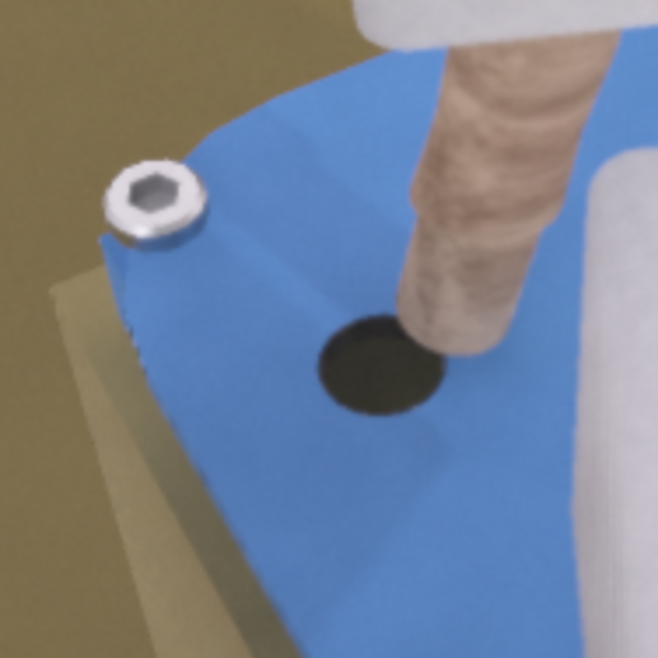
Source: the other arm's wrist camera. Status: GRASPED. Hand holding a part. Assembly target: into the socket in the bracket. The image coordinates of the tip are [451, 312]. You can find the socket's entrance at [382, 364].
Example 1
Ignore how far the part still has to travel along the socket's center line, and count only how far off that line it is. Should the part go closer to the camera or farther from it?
Closer

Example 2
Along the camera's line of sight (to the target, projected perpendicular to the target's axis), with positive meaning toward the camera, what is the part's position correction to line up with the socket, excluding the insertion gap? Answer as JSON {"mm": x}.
{"mm": 2.4}

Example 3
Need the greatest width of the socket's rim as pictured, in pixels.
125 px

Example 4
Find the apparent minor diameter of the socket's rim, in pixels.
99 px

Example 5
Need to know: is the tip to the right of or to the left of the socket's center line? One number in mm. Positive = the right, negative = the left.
+4.2

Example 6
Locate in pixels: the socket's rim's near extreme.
[384, 414]

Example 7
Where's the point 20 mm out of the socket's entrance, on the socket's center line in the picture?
[359, 118]

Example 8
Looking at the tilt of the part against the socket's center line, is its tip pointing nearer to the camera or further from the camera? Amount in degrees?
Nearer, 1.4°

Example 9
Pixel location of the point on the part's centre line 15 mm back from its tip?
[508, 126]

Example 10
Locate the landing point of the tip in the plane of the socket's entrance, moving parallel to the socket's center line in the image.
[452, 326]

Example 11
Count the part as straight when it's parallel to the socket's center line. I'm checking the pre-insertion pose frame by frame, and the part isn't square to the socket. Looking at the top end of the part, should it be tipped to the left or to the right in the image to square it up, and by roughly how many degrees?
To the left, about 13.0°

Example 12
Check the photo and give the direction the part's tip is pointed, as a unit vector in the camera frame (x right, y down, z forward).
[-0.18, 0.63, 0.76]

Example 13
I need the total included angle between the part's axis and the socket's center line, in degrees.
13.0°
